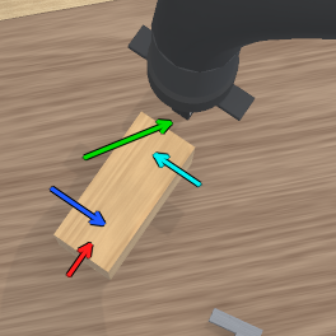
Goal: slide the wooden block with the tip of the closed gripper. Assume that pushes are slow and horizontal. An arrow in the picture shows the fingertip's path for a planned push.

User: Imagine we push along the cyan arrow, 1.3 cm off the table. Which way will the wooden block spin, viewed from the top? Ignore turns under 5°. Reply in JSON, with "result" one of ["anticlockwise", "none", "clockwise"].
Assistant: {"result": "anticlockwise"}
